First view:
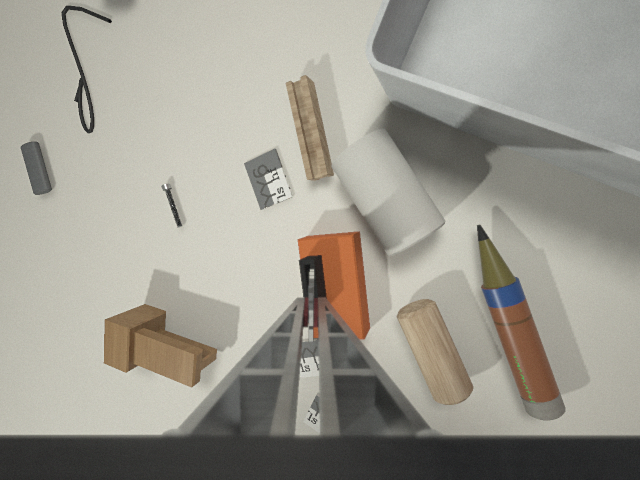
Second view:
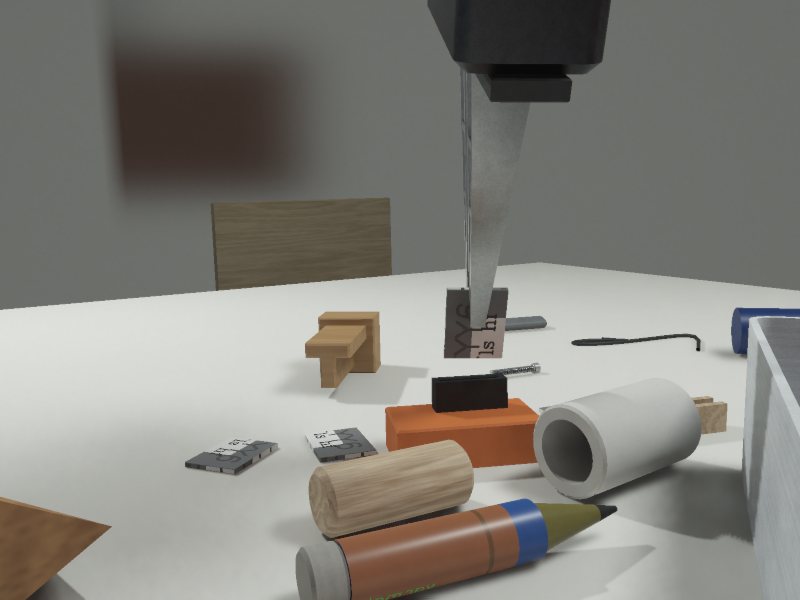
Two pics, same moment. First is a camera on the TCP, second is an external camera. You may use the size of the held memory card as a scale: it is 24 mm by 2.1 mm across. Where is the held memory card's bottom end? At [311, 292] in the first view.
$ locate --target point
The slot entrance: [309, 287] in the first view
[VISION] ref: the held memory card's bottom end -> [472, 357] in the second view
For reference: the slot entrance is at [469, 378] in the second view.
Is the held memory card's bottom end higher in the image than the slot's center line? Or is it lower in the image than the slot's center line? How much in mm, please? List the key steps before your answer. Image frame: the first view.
Leading end at [311, 292], slot at [309, 287]
Gap along the axis ≈ 10.1 mm
Pushed straight in, it lands at [318, 287]
Its miss has a component of 1.5 px up in the image
Scale that way ≈ 1.79 px/mm
Offset = 1.5 / 1.79 = 0.8 mm
Final answer: Higher, 0.8 mm
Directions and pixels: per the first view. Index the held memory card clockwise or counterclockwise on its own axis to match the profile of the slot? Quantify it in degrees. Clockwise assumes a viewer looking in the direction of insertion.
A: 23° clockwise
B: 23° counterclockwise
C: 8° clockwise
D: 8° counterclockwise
D
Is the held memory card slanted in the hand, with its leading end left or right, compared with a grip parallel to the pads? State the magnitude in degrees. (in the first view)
0°
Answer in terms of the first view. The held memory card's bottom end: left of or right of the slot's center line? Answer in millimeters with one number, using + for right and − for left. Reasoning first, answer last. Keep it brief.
Leading end at [311, 292], slot at [309, 287]
Gap along the axis ≈ 10.1 mm
Pushed straight in, it lands at [318, 287]
Its miss has a component of 9.1 px right
Scale that way ≈ 1.74 px/mm
Offset = 9.1 / 1.74 = 5.2 mm
Final answer: 5.2
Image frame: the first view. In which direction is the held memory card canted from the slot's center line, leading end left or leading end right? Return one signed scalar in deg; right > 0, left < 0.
-20
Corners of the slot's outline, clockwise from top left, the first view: [303, 265], [309, 264], [315, 309], [309, 309]
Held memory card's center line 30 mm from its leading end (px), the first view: [311, 312]
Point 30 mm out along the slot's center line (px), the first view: [285, 305]
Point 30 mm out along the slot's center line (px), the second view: [468, 307]
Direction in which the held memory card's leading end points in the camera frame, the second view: [-0.01, 0.88, 0.48]
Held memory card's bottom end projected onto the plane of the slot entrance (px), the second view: [472, 381]
